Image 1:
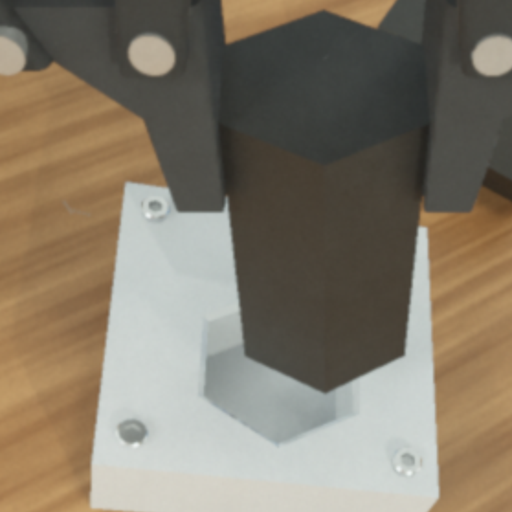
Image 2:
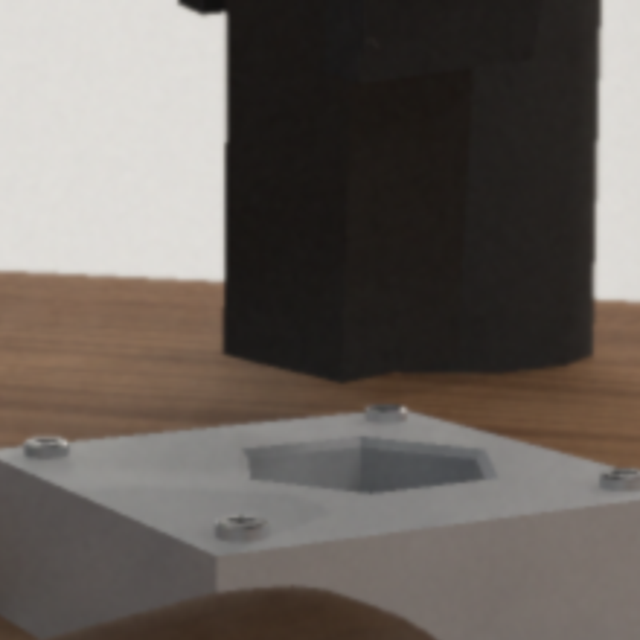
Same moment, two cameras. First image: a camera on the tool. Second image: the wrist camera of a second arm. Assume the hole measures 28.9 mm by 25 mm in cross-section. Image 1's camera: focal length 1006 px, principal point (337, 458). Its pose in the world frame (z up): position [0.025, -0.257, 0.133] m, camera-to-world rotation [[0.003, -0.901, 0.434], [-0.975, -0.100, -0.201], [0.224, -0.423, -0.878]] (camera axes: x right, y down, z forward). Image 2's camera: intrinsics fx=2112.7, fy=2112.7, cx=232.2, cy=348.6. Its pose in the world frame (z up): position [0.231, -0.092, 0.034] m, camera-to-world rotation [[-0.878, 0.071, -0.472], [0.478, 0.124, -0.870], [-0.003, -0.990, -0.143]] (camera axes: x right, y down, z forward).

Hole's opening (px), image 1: (281, 364)
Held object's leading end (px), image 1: (324, 320)
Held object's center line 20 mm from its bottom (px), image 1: (324, 228)
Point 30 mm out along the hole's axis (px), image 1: (318, 256)
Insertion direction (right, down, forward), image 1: [-0.22, 0.42, 0.88]
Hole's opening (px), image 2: (364, 463)
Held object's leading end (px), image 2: (338, 332)
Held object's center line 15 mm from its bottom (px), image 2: (342, 199)
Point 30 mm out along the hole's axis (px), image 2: (366, 182)
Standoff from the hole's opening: 13.6 mm
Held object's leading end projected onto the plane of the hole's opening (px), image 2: (338, 456)
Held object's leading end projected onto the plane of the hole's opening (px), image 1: (307, 364)
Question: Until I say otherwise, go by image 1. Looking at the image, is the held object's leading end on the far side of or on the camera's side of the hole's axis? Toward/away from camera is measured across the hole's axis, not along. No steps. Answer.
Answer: Far side
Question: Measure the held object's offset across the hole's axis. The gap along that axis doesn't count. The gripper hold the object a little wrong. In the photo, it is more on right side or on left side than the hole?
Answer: Right side
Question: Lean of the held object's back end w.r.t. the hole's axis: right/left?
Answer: Left
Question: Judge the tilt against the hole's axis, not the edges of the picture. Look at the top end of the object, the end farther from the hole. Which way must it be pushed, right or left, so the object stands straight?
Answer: Right
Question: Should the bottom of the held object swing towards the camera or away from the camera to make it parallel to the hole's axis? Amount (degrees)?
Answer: 2 degrees away
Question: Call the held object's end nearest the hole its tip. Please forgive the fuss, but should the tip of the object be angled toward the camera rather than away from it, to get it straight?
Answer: No
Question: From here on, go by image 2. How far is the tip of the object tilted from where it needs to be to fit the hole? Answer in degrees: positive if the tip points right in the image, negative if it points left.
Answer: -2°
